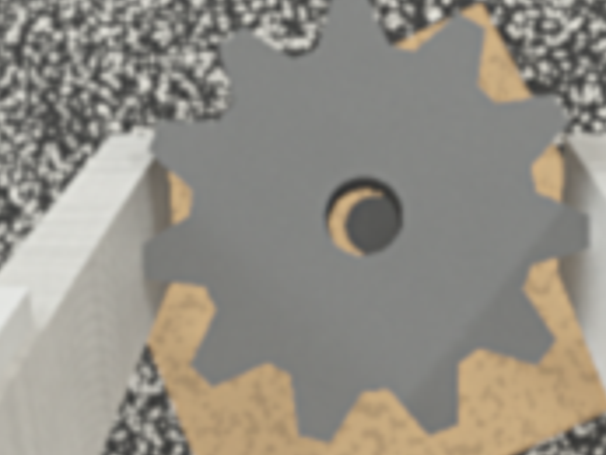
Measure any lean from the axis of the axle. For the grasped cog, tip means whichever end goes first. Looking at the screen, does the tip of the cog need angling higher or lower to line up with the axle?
Lower
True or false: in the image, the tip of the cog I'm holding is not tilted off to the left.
False
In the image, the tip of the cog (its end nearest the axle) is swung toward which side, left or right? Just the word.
left
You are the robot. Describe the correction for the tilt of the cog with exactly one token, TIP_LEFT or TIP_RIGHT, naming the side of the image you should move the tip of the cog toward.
TIP_RIGHT
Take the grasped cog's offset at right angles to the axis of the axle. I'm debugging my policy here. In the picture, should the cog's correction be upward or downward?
Upward
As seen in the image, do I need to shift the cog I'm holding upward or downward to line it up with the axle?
upward
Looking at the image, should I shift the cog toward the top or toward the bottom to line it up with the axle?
Shift it toward the top of the image.
